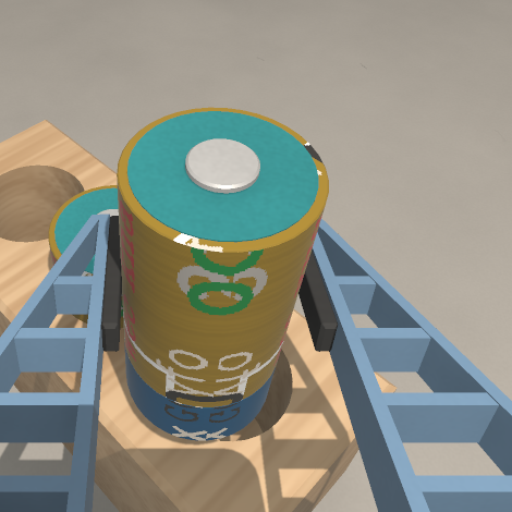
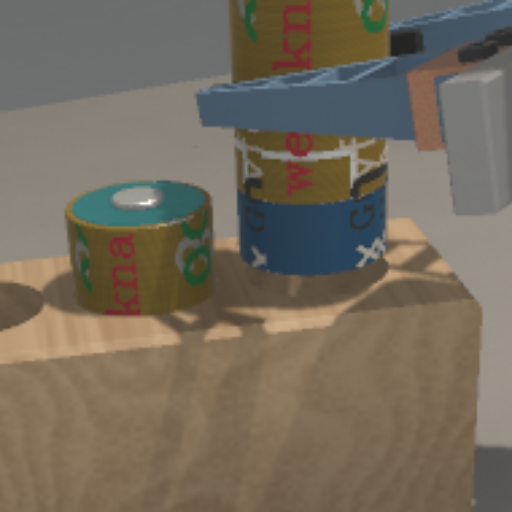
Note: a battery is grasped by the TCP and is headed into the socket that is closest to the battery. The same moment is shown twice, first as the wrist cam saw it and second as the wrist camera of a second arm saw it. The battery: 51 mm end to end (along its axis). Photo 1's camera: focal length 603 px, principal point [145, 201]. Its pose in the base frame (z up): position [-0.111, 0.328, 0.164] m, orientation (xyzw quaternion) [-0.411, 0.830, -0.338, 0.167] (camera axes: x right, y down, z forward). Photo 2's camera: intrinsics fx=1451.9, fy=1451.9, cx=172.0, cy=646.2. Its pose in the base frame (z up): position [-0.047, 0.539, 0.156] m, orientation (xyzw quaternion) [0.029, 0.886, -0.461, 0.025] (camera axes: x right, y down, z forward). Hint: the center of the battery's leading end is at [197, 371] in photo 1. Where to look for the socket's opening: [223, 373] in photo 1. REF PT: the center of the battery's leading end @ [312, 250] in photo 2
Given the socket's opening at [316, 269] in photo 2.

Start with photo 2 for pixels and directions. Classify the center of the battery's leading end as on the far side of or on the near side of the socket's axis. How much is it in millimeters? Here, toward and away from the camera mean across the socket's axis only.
Near side, 6.1 mm
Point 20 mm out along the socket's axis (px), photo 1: [233, 314]
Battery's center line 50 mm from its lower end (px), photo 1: [222, 168]
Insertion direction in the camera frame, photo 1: [0.00, 0.70, 0.71]
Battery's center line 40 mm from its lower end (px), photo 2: [308, 9]
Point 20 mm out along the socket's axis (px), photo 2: [314, 158]
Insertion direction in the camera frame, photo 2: [0.07, 0.82, 0.57]
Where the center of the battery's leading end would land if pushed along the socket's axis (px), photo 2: [313, 281]
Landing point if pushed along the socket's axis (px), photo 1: [195, 386]
